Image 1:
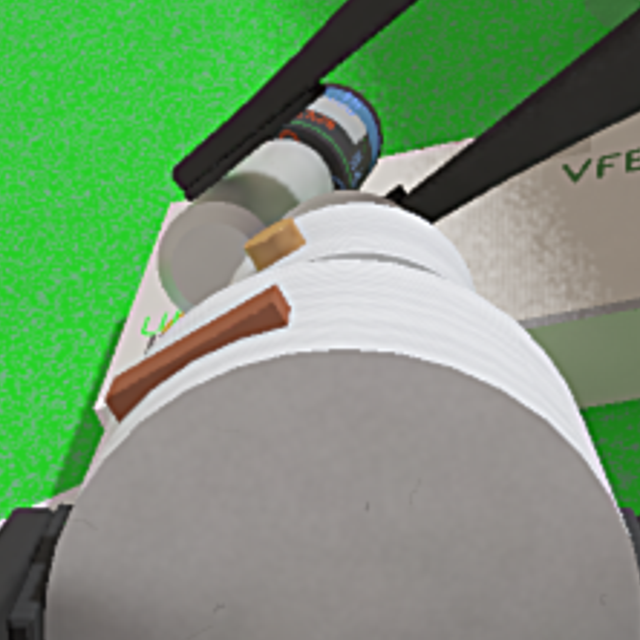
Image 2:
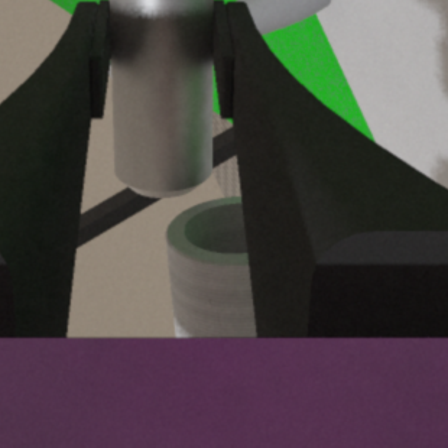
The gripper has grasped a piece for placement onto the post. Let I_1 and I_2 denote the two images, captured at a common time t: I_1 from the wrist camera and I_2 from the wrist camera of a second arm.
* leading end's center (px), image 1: (348, 277)
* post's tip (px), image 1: (215, 267)
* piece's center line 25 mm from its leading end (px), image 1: (347, 334)
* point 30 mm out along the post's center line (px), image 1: (164, 325)
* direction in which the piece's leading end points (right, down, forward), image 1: [-0.02, -0.37, 0.93]
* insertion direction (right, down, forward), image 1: [0.07, -0.34, 0.94]
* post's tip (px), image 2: (163, 181)
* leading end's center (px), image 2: (237, 227)
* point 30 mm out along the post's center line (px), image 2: (165, 358)
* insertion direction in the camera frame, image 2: [-0.01, -0.95, -0.30]
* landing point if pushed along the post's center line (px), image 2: (238, 220)
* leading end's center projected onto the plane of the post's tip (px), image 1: (348, 275)
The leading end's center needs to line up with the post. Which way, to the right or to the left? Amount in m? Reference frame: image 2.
0.010 m left
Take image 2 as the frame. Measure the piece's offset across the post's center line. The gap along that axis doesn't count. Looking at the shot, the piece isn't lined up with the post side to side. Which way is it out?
Right
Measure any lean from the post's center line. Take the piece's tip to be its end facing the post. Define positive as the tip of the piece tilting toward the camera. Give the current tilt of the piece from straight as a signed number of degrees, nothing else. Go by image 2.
-3
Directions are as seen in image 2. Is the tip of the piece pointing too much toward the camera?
No
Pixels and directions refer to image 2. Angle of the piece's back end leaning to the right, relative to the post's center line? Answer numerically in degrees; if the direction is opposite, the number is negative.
5
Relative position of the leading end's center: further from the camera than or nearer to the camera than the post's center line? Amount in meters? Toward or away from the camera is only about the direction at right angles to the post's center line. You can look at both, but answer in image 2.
0.011 m nearer
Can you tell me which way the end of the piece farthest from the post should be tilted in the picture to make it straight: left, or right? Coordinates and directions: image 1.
Left
